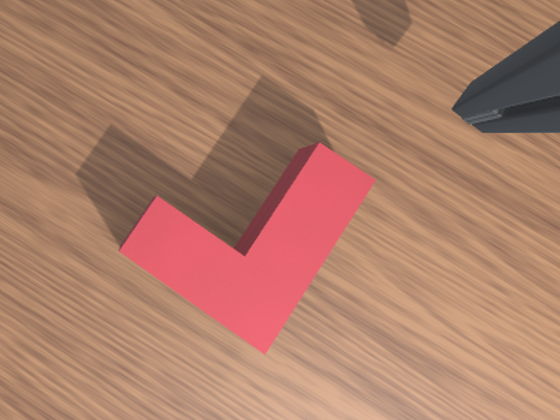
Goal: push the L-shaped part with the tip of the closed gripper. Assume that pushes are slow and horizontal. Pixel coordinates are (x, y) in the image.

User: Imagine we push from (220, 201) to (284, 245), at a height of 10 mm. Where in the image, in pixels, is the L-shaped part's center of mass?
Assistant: (247, 246)

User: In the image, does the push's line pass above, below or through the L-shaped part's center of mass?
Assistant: Above it

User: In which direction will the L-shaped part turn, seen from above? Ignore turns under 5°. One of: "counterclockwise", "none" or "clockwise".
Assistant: clockwise
